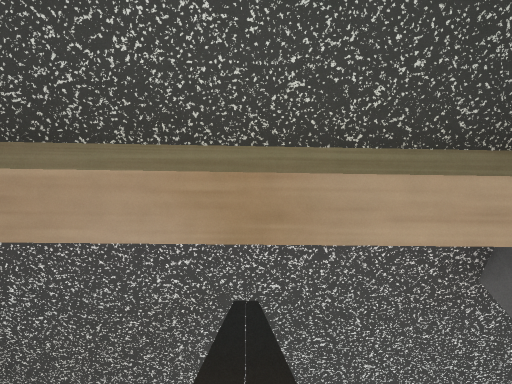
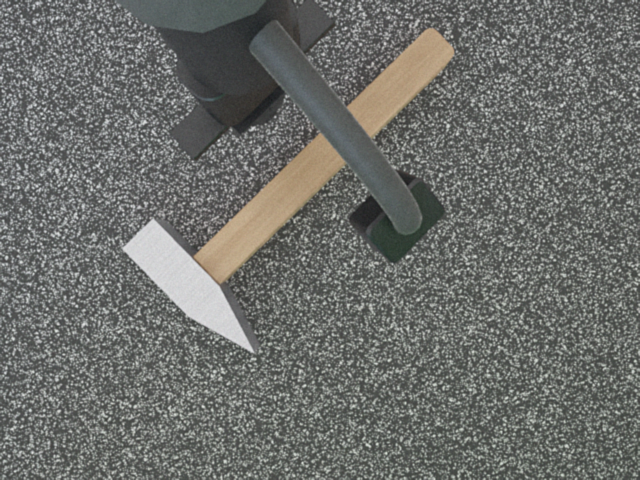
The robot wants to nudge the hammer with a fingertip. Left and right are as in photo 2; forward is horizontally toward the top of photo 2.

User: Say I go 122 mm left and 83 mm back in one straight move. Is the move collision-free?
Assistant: Yes.
